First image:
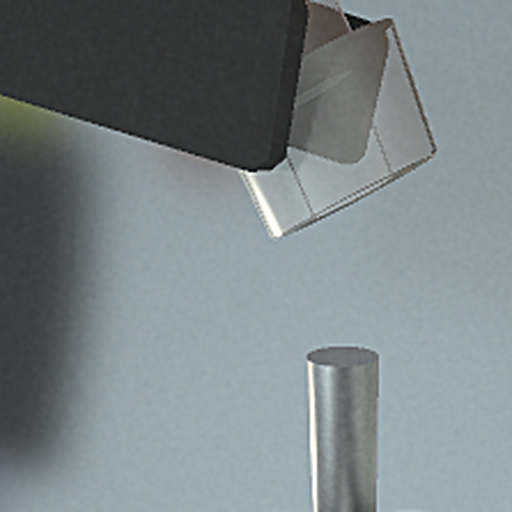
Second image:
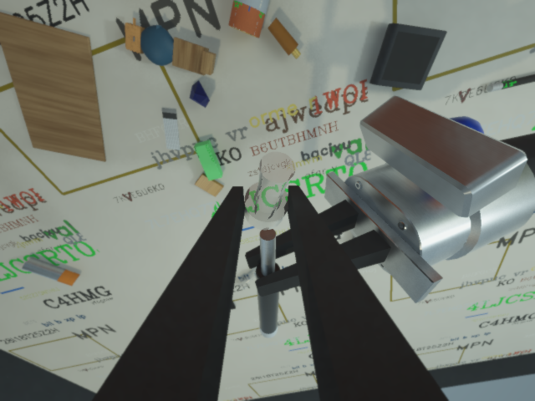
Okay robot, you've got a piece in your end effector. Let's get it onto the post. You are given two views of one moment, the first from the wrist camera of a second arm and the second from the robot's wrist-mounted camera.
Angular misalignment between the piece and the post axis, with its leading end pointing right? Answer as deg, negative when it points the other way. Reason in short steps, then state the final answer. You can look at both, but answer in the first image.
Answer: Leading end at (352,197)
10 mm back along its center line: (304,78)
If it were straight, that would be at (352,64)
The difference has a component of 48.2 px left
At about 11.58 px/mm, that's 48.2 / 11.58 = 4.2 mm
Its tail end leans asin(4.2 / 10) = 25° that way, so its leading end points right
Final answer: 25
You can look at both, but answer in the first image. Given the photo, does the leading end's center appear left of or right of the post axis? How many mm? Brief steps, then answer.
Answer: Leading end at (352,197), post at (342,356)
Gap along the axis ≈ 14.5 mm
Pushed straight on, it lands at (354,353)
Its miss has a component of 11.5 px right
Scale that way ≈ 9.43 px/mm
Offset = 11.5 / 9.43 = 1.2 mm
Final answer: Right, 1.2 mm
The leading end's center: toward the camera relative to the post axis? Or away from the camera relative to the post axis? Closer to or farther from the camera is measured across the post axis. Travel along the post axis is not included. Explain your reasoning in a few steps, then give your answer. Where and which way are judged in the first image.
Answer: The first image: leading end at (352,197), post at (342,356)
The second image: leading end at (264,210), post at (267,233)
Let g be the gap along the axis, d the offset away from the first image's camera, and s the offset to the right in the first image
s ≈ 1.2 mm
In the first image it looks 14.3 mm out along the axis: 0.96 g + 0.27 d = 14.3
In the second image it looks -1.4 mm across the axis (right is positive): -0.94 d - 0.35 s = -1.4
Solving: g = 14.6 mm, d = 1.0 mm
Final answer: Away
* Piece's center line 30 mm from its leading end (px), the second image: (275,174)
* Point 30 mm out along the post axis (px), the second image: (267,182)
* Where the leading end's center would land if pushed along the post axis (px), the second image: (264,232)
